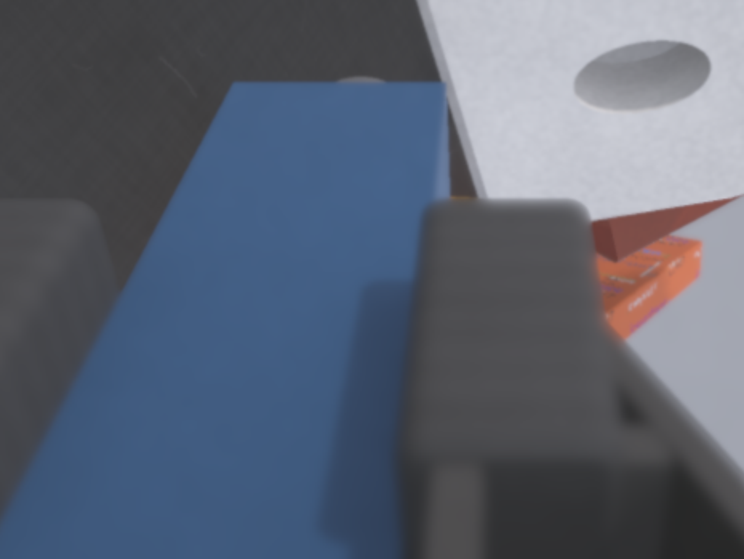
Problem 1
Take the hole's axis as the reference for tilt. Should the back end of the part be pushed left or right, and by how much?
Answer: Left, 1.6°
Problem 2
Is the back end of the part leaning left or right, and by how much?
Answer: Right, 1.6°
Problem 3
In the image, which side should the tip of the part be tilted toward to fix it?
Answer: Right
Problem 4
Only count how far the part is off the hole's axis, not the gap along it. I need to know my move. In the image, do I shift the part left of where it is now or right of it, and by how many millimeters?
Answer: Right of it, 23.0 mm
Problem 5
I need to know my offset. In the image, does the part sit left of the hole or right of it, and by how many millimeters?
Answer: Left of it, 23.0 mm
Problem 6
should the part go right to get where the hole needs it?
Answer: yes
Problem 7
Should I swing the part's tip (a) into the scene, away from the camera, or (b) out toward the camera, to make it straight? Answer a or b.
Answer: b
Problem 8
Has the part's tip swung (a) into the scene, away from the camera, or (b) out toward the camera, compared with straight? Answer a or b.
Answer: a
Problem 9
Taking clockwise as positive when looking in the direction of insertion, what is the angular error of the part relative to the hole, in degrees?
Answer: 13.5°
